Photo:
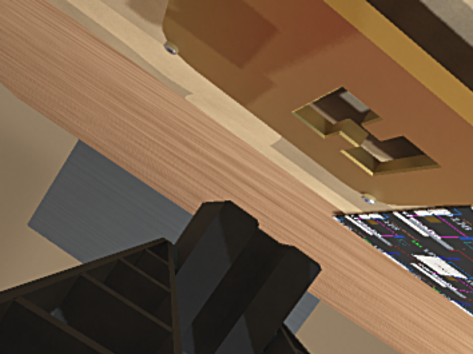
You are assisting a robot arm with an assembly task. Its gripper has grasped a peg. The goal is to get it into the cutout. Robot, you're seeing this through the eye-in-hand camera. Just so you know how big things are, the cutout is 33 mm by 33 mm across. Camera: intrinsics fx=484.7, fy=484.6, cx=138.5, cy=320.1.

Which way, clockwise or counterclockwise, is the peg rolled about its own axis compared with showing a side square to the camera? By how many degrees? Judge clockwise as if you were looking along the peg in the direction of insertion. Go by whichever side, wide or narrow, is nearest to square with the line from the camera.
Clockwise, 16°
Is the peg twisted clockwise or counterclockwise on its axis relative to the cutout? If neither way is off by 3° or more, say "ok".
ok
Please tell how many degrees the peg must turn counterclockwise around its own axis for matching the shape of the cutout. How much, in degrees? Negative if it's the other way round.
0
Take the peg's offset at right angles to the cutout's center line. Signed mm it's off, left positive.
8.1 mm
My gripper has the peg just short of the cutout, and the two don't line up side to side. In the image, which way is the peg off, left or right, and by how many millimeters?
Left, 8.1 mm
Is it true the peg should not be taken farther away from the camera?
No
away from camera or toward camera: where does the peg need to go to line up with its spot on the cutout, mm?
away from camera, 8.5 mm
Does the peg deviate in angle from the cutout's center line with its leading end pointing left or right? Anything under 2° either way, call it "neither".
neither
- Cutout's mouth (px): (359, 137)
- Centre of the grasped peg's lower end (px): (258, 230)
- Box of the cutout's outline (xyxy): [293, 91, 438, 174]
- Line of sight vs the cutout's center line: 70°
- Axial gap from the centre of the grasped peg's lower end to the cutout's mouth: 37.8 mm
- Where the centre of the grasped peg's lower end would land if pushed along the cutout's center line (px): (341, 111)
